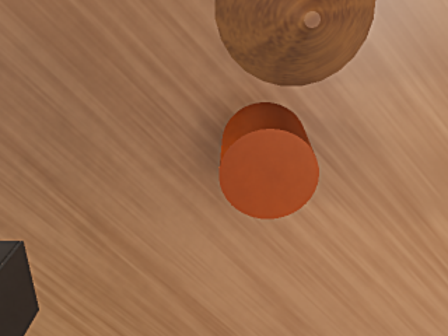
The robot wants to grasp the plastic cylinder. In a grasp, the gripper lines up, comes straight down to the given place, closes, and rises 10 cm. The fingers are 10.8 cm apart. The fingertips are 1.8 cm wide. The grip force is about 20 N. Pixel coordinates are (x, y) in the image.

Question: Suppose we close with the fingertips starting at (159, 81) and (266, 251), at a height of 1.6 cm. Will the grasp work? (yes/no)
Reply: no
